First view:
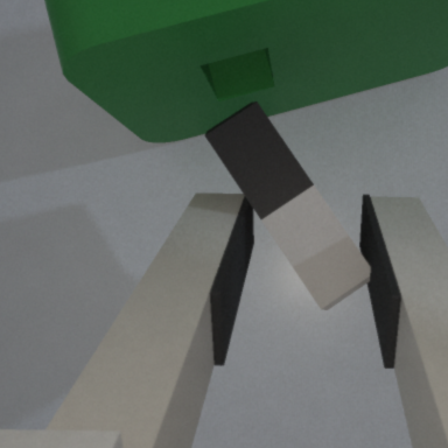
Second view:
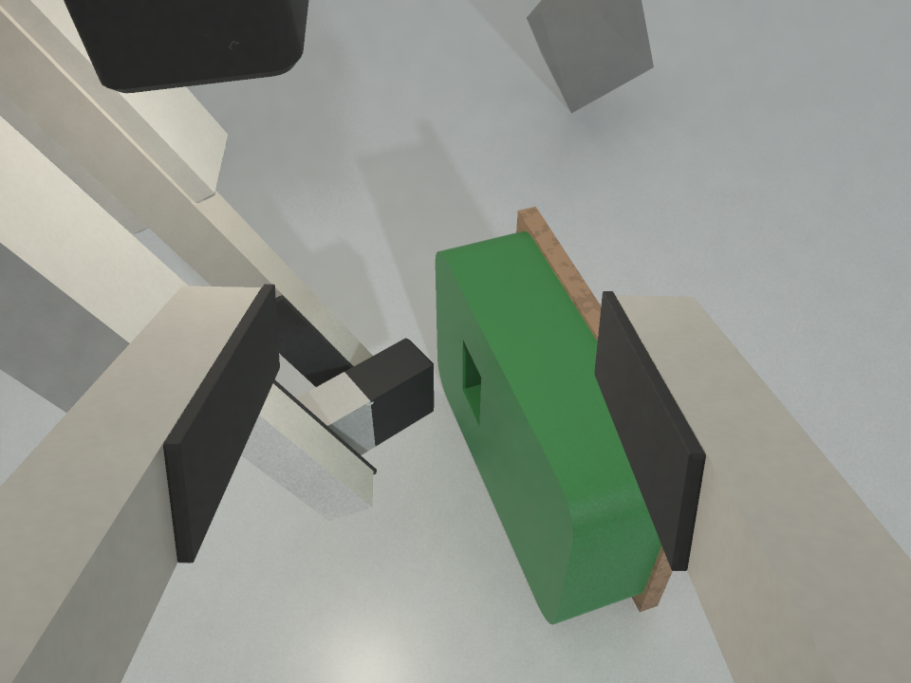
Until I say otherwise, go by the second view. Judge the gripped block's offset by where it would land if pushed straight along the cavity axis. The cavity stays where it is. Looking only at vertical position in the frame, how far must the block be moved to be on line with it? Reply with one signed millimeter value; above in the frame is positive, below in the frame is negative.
-5.8 mm
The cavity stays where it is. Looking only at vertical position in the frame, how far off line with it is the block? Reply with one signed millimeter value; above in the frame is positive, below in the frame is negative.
+5.8 mm
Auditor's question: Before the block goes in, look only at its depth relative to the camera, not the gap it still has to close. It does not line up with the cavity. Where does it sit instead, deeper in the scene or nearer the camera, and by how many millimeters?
Nearer the camera, 1.7 mm
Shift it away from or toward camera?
Away
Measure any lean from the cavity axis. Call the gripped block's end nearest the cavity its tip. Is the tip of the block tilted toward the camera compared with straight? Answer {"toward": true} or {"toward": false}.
{"toward": false}
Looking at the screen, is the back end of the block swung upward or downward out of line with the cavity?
downward
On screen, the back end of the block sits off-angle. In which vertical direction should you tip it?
Up
